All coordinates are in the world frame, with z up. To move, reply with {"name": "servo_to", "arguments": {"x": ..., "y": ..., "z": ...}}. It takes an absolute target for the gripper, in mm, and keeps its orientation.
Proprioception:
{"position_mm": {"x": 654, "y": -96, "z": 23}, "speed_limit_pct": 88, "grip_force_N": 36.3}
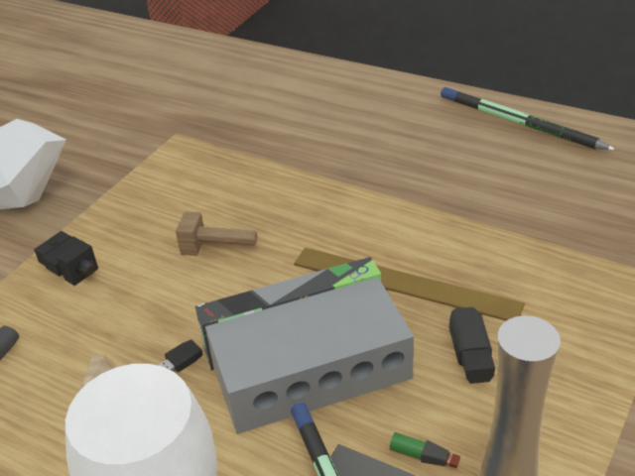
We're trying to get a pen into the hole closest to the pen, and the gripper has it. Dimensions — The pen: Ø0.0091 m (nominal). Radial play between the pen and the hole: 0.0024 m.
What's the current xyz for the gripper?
{"x": 654, "y": -96, "z": 23}
